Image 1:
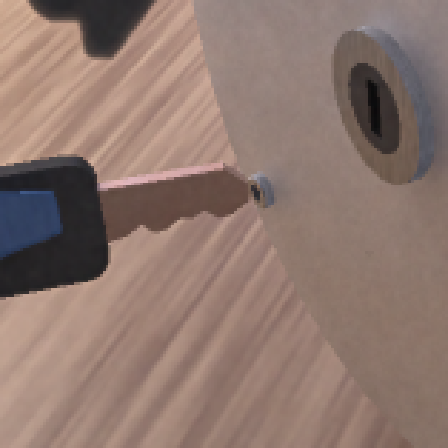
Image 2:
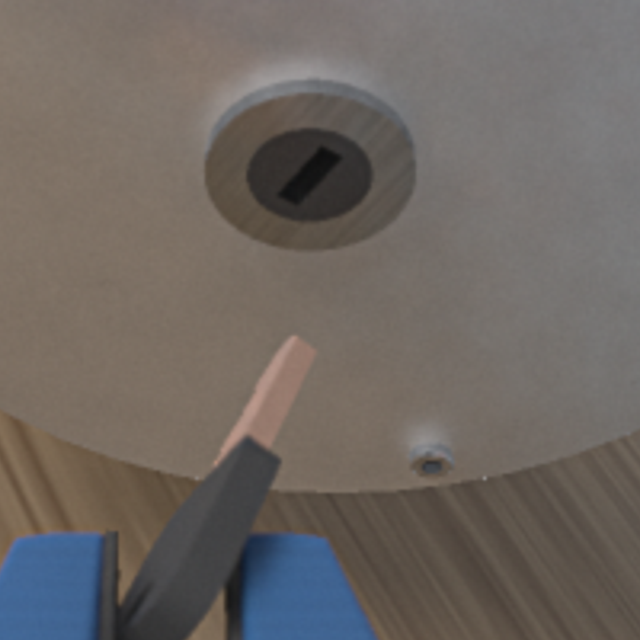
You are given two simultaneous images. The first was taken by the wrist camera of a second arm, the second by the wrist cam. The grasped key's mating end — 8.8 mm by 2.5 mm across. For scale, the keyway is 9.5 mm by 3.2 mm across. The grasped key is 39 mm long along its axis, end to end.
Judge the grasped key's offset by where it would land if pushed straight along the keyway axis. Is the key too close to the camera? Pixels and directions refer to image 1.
No.
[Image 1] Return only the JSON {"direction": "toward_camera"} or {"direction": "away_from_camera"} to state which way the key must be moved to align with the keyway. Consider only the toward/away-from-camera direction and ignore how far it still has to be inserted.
{"direction": "toward_camera"}
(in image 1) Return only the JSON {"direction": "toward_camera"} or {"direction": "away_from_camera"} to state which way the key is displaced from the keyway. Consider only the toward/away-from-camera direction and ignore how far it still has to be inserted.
{"direction": "away_from_camera"}
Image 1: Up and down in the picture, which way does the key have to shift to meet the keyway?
Up
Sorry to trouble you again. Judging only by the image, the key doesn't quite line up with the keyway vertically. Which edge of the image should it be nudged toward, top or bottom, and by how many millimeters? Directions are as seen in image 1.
Top, 4.7 mm
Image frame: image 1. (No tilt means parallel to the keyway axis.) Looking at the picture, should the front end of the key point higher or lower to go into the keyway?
higher
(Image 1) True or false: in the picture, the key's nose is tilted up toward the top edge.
False
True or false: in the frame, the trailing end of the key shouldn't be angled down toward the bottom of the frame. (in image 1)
False
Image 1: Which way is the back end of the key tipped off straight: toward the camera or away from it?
The back end is tipped away from the camera.
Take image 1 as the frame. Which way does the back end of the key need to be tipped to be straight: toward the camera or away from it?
The back end needs to be tipped toward the camera.
